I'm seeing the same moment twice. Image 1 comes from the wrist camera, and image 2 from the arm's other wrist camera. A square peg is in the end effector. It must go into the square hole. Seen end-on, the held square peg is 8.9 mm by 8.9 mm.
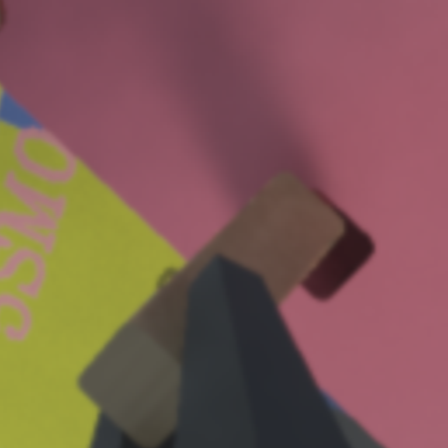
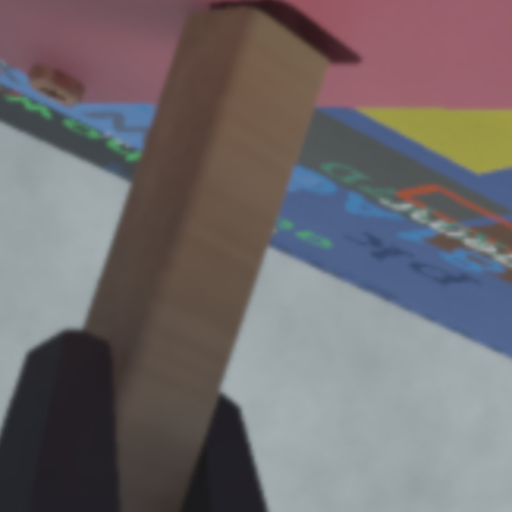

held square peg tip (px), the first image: (290, 225)
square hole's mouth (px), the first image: (317, 245)
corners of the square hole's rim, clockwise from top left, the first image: (311, 181), (381, 246), (323, 307), (255, 244)
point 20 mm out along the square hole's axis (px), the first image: (244, 317)
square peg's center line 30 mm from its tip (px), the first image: (178, 344)
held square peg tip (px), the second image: (258, 39)
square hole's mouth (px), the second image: (285, 32)
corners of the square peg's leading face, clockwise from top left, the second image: (180, 14), (252, 5), (335, 65), (262, 70)
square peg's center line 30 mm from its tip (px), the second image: (134, 409)
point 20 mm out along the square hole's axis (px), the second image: (194, 284)
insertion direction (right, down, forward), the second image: [0.34, -0.94, -0.02]
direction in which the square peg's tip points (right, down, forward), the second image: [0.32, -0.95, 0.00]
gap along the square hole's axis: 0.3 mm
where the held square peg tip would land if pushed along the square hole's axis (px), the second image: (259, 35)
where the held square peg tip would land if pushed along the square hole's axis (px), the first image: (291, 224)

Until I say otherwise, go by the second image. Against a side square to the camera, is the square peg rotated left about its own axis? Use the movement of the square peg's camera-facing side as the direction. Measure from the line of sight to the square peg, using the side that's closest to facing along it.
no

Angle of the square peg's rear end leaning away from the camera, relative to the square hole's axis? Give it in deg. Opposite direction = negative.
-2

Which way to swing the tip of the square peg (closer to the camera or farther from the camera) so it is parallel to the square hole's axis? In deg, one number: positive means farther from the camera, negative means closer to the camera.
-2

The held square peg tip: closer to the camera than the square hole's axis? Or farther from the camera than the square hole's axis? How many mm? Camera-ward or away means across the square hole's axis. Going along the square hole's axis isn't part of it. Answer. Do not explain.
farther, 3.0 mm

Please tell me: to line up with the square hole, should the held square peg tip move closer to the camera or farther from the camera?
closer

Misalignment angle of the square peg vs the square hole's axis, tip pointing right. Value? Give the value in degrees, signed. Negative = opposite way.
-1

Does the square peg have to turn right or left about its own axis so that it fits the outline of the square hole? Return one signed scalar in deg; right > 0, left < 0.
0

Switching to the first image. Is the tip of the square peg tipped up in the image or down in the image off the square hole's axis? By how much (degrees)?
up, 1 deg

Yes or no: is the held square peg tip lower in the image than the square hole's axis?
no

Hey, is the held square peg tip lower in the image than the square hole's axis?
no
